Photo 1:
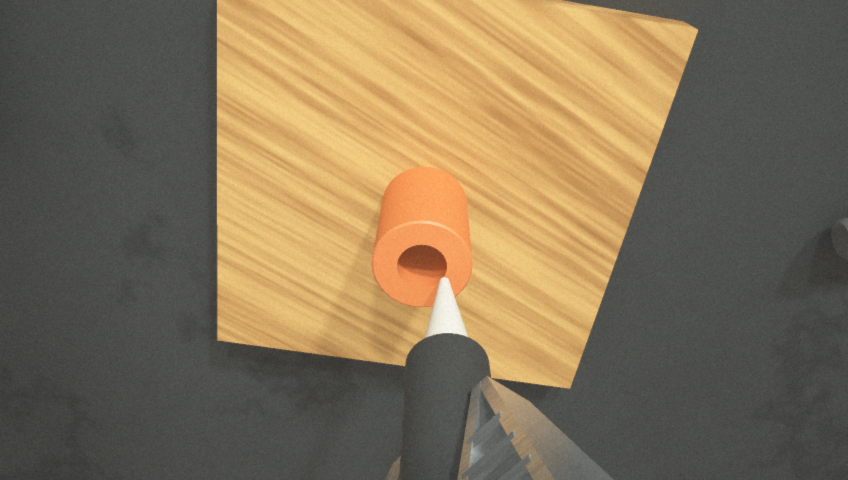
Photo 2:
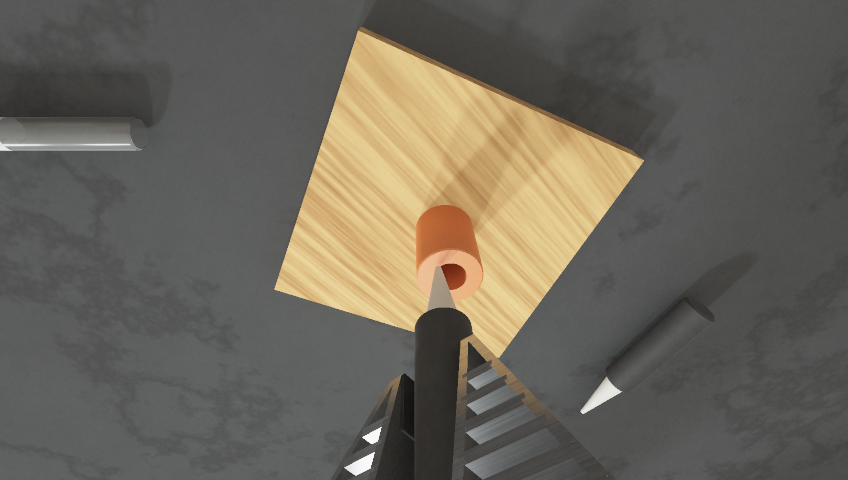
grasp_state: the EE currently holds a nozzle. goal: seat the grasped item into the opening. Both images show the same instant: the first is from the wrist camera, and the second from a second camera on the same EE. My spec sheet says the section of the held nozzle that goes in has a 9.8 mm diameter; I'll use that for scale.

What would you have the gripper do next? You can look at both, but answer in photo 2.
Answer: Move the nozzle 0.0033 m to the right and 0.0044 m further from the camera. Then slide it straight in.
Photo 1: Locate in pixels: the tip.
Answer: x=444, y=281
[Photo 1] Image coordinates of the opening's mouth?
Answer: x=421, y=266
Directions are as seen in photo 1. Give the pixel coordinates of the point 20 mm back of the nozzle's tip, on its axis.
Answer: x=446, y=342
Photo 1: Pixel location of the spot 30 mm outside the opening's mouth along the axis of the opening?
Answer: x=417, y=360
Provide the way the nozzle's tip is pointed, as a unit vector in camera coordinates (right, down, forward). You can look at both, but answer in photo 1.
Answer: [0.01, -0.50, 0.86]
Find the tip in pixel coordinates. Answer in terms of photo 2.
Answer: x=438, y=268
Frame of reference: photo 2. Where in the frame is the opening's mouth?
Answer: x=450, y=277
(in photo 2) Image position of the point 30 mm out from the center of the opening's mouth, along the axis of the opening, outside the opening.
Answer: x=459, y=348
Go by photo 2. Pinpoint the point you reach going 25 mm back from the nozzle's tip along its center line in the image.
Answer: x=442, y=325
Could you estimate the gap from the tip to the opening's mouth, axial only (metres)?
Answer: 0.0010
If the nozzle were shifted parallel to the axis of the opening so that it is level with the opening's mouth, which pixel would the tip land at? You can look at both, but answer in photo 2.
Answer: x=438, y=266
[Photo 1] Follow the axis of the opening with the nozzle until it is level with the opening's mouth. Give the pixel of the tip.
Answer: x=444, y=278
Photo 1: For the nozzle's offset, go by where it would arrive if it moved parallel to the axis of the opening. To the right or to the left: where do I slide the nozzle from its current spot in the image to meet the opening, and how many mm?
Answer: To the left, 4.7 mm
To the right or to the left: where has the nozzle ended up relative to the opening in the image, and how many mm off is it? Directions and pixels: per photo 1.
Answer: To the right, 4.7 mm
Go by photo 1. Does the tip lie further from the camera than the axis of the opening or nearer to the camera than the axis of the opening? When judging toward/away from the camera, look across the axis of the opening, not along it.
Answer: further
